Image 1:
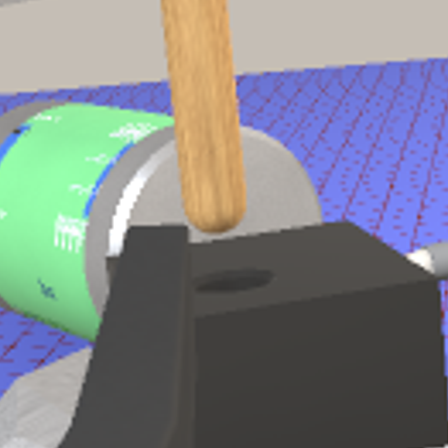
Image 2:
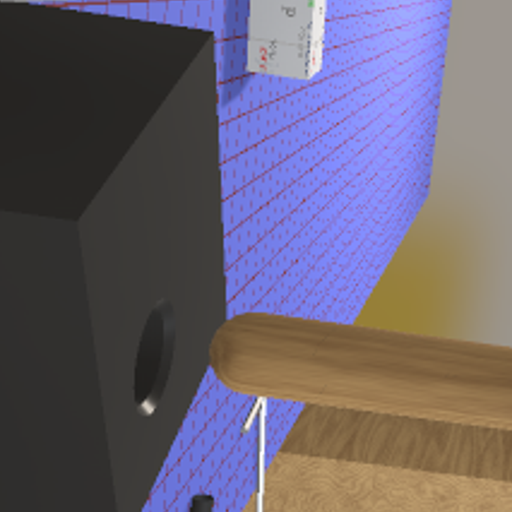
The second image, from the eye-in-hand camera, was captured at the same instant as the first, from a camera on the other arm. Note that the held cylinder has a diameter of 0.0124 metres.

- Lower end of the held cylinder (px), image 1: [218, 232]
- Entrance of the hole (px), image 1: [231, 280]
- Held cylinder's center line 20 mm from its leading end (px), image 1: [207, 131]
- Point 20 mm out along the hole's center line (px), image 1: [220, 179]
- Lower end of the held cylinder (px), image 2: [212, 347]
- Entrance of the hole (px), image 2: [155, 357]
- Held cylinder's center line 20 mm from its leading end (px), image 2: [346, 366]
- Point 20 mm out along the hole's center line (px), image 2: [288, 375]
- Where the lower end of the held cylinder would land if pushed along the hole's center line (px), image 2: [151, 339]
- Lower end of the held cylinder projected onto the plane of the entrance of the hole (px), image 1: [223, 276]
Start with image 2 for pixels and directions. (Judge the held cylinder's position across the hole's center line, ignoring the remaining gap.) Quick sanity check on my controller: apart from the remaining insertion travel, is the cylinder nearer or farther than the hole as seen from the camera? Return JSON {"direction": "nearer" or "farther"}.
{"direction": "nearer"}
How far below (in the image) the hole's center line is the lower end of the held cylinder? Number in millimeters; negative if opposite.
-2.5
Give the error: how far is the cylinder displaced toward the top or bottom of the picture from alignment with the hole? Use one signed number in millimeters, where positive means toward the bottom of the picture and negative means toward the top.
-2.5 mm
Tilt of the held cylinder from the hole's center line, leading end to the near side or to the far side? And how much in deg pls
0.4° to the near side
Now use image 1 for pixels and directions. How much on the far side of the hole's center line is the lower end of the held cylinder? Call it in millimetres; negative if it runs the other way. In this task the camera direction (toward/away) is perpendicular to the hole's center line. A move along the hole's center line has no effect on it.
3.9
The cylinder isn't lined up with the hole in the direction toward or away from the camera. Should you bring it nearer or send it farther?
Nearer
